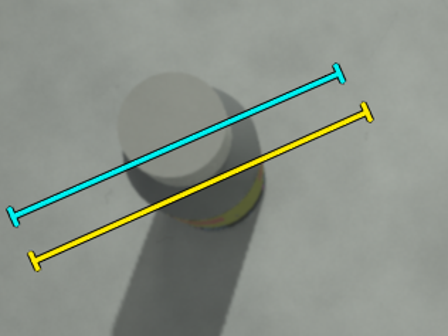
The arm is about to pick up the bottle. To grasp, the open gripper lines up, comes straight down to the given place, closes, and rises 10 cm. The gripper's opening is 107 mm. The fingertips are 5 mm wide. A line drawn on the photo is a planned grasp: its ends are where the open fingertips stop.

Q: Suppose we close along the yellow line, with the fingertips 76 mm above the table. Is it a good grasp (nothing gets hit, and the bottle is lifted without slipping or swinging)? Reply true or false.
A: false
